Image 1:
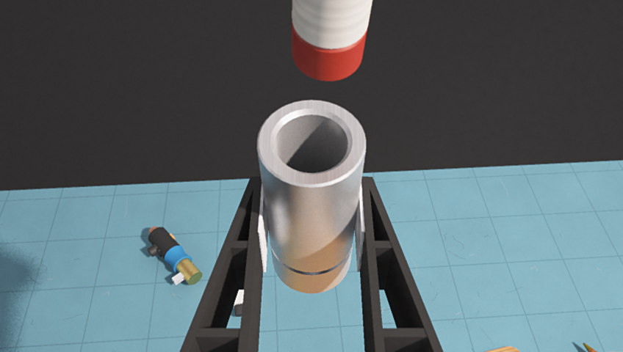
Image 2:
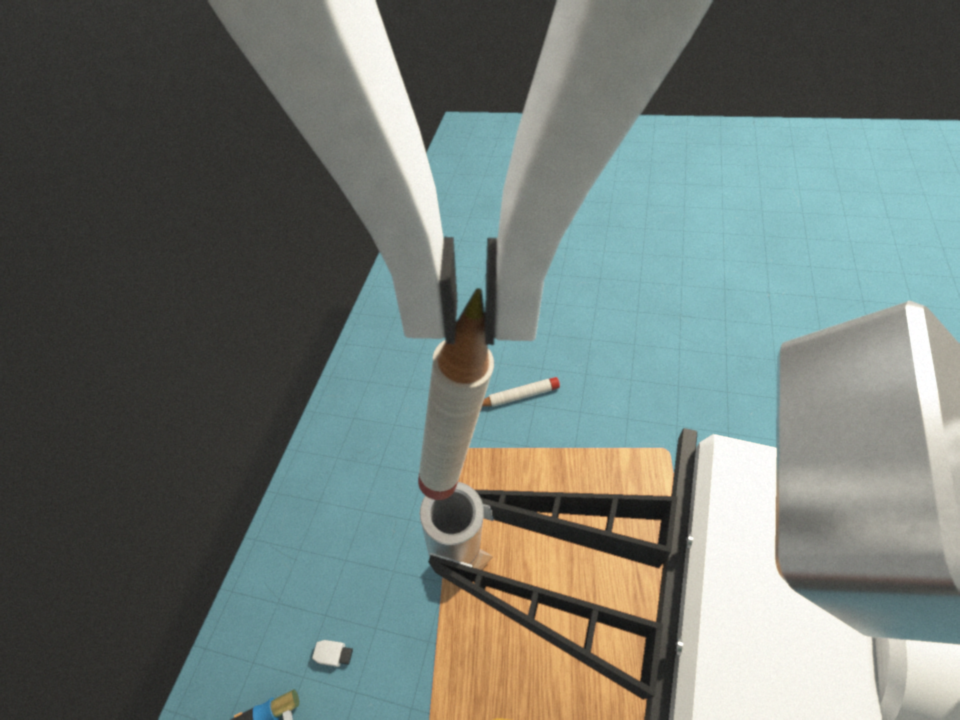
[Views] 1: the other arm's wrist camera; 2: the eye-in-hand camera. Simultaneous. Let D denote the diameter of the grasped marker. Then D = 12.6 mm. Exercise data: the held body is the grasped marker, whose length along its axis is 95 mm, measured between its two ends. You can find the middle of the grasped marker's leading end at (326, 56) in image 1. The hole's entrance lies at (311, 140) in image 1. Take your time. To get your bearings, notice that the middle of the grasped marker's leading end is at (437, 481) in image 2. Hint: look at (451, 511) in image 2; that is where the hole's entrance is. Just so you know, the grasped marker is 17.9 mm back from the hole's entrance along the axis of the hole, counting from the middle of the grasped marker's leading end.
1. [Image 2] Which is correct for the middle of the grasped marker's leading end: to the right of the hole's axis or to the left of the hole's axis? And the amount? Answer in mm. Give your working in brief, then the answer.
Leading end at (437, 481), hole at (451, 511)
Gap along the axis ≈ 17.9 mm
Pushed straight in, it lands at (439, 499)
Its miss has a component of 11.0 px to the left
Scale that way ≈ 2.91 px/mm
Offset = 11.0 / 2.91 = 3.8 mm
Answer: left, 3.8 mm

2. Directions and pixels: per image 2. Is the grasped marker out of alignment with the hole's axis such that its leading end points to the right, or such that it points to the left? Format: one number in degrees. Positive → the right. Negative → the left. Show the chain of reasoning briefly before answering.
Leading end at (437, 481)
50 mm back along its center line: (452, 411)
If it were straight, that would be at (429, 410)
The difference has a component of 23.3 px to the right
At about 4.17 px/mm, that's 23.3 / 4.17 = 5.6 mm
Its back end leans asin(5.6 / 50) = 6° that way, so its leading end points to the left
Answer: -6

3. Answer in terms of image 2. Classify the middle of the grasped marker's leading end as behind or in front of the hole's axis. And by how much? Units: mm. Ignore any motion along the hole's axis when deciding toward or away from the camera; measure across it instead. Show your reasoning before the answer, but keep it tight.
Image 2: leading end at (437, 481), hole at (451, 511)
Image 1: leading end at (326, 56), hole at (311, 140)
Let g be the gap along the axis, d the offset away from image 2's camera, and s the offset to the right in image 2
s ≈ -3.8 mm
In image 2 it looks 9.5 mm out along the axis: 0.28 g + 0.96 d + 0.03 s = 9.5
In image 1 it looks 15.1 mm out along the axis: 0.6 g + 0.33 d - 0.73 s = 15.1
Solving: g = 17.9 mm, d = 4.8 mm
Answer: behind, 4.8 mm
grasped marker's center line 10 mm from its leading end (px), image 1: (330, 16)
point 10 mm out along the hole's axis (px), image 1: (311, 107)
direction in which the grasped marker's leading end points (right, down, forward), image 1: [-0.03, 0.46, 0.89]
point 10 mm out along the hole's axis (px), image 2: (451, 502)
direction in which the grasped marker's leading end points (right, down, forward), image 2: [-0.14, 0.53, 0.84]
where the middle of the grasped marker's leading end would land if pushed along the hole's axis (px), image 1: (324, 119)

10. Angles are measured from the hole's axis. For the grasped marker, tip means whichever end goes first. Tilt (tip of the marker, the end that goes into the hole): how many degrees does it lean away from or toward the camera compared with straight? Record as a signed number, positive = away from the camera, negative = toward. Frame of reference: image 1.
6°

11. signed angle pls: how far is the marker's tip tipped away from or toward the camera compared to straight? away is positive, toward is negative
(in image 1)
+6°
